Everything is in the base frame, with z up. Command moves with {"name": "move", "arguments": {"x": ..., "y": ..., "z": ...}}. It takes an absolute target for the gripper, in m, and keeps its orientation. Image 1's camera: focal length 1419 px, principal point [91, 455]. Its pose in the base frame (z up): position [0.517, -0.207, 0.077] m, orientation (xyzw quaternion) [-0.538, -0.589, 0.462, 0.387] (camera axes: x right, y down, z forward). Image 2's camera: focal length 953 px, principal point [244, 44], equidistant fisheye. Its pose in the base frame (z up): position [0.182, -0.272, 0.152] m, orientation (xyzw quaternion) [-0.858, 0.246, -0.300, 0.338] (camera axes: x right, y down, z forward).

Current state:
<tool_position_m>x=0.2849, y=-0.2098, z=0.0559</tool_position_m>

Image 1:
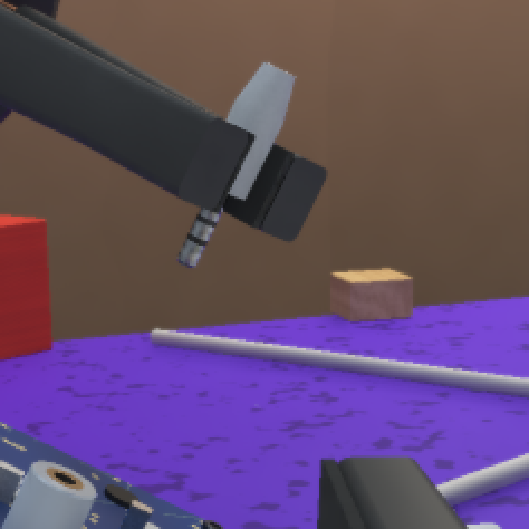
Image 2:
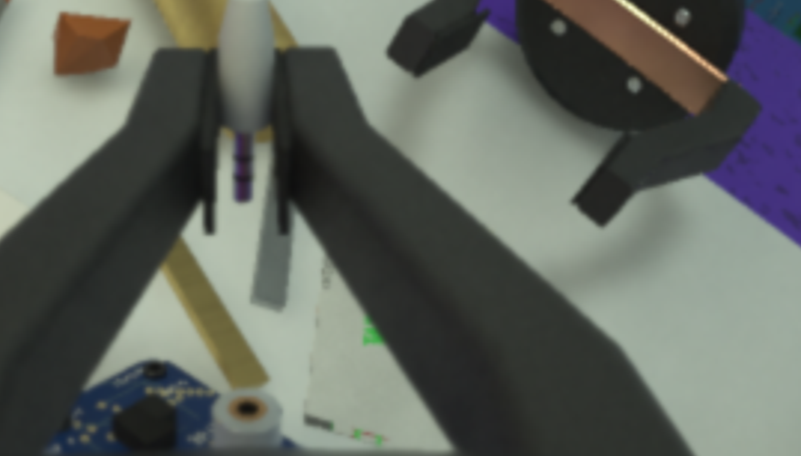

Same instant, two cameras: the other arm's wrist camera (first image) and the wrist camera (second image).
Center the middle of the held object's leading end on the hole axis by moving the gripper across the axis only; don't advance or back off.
{"name": "move", "arguments": {"x": 0.2851, "y": -0.2121, "z": 0.0571}}
